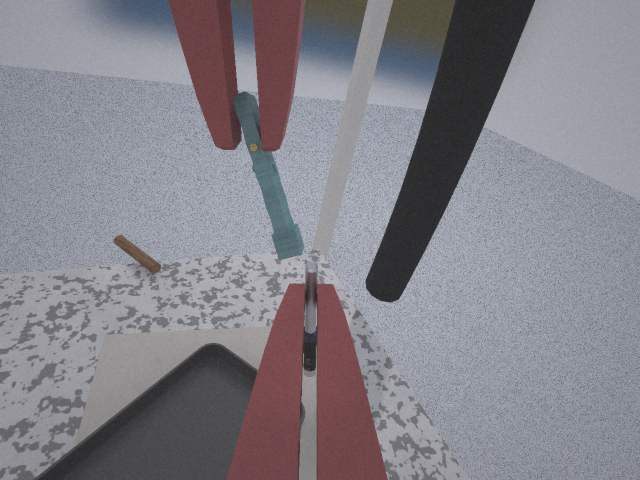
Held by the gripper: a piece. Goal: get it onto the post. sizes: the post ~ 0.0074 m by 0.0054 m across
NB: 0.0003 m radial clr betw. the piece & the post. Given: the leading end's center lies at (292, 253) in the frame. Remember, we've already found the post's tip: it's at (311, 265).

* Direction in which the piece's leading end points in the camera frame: [0.27, 0.94, 0.21]
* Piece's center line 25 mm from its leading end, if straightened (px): (291, 200)
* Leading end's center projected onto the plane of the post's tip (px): (292, 265)
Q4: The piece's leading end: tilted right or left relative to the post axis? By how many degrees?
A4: 16° right
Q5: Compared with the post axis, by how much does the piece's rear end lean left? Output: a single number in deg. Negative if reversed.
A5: 16
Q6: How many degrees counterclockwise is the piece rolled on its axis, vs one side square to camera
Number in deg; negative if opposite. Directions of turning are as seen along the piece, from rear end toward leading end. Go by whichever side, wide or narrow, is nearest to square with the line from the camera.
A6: -13
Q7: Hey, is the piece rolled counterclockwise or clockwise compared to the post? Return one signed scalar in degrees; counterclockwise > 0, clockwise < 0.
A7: -2
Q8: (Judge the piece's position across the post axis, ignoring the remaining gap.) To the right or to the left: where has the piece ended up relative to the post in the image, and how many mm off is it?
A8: To the left, 8.2 mm
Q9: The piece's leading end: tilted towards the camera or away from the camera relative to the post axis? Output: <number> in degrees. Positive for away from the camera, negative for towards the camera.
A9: -21
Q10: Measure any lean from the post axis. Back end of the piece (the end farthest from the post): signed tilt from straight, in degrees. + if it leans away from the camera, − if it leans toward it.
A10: 21°
